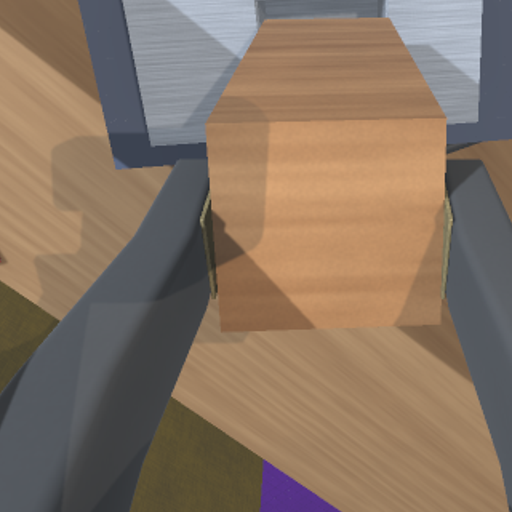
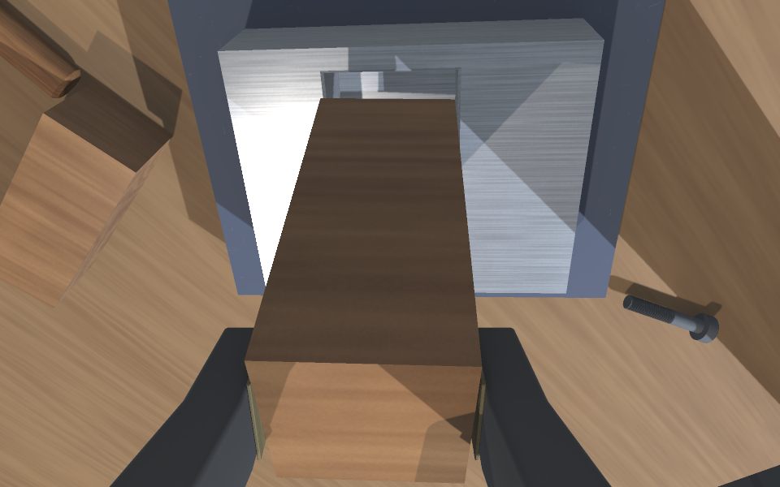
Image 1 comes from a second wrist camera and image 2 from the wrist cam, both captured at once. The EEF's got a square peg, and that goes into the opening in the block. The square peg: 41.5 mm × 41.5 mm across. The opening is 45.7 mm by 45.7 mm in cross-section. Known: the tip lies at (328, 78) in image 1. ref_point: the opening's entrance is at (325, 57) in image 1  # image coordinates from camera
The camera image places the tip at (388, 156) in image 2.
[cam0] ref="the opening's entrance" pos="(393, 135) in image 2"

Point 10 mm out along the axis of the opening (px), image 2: (391, 147)
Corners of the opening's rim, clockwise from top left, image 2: (323, 73), (458, 70), (456, 191), (336, 192)
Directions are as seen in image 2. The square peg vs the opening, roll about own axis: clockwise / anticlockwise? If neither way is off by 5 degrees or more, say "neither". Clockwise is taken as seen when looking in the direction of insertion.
neither
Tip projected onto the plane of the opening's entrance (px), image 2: (392, 134)
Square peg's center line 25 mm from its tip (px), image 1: (328, 101)
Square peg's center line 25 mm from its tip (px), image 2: (384, 201)
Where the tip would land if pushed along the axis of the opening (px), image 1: (326, 58)
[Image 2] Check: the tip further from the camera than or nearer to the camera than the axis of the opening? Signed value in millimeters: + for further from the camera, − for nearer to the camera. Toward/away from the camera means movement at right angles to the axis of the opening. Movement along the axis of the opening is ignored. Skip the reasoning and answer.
0
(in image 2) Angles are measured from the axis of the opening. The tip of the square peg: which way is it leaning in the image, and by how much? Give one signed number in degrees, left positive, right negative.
3°
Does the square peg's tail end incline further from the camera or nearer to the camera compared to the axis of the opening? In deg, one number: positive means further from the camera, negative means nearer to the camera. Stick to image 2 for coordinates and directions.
7
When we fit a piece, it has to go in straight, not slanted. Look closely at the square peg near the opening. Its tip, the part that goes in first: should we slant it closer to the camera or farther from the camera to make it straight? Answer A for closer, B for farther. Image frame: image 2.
B
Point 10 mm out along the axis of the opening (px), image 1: (326, 67)
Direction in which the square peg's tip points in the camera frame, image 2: [0.04, -0.65, 0.76]
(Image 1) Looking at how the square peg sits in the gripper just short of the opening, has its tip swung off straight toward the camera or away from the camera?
Its tip has swung 8° away from the camera.
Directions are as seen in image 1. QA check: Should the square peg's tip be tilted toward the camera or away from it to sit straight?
The tip should be tilted 8° toward the camera.
